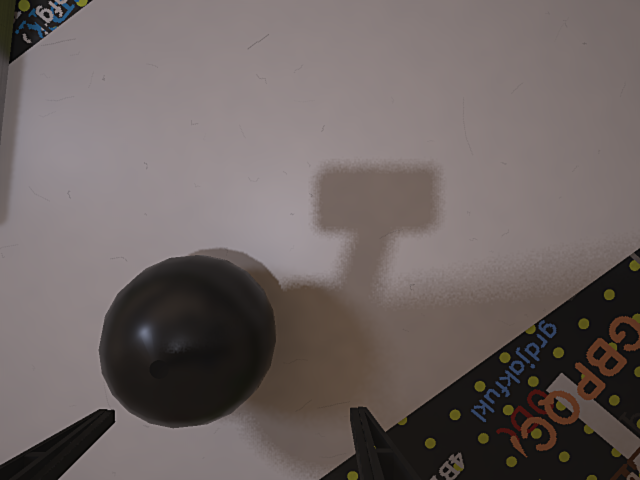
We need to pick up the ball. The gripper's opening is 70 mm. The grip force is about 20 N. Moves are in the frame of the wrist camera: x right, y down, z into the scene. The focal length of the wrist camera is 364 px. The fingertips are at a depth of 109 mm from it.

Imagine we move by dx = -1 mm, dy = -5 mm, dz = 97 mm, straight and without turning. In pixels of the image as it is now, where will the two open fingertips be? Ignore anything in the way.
(210, 324) and (333, 323)

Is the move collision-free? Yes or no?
No
